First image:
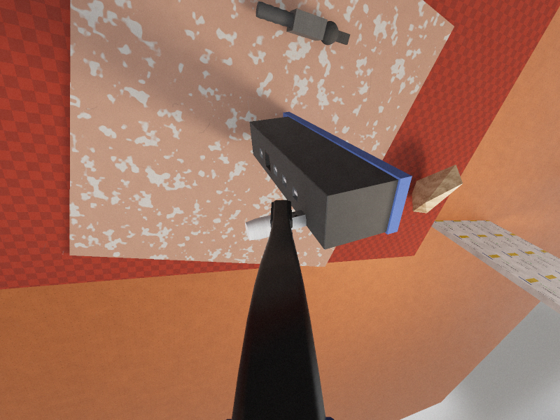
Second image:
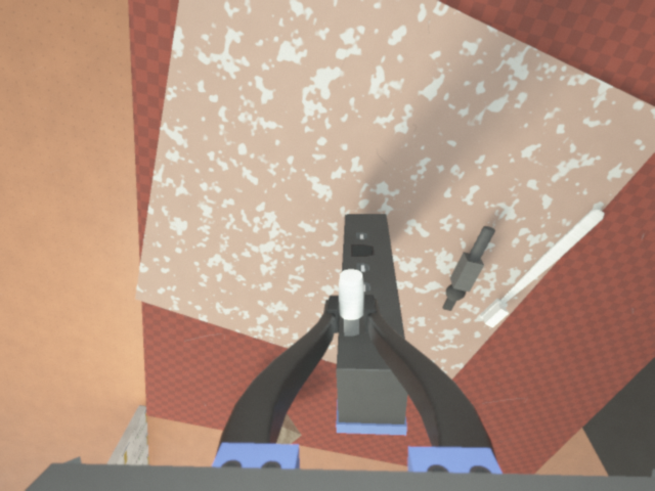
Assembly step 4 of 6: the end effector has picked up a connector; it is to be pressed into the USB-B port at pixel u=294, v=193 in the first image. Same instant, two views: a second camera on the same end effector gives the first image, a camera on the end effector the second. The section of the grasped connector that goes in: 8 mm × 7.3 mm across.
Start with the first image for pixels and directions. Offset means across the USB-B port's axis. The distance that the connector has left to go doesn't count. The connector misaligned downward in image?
Yes
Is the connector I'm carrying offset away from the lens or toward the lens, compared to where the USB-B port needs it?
It's offset toward the lens.
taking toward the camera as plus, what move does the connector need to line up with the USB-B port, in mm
-11 mm
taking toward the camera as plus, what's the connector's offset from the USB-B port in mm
+11 mm
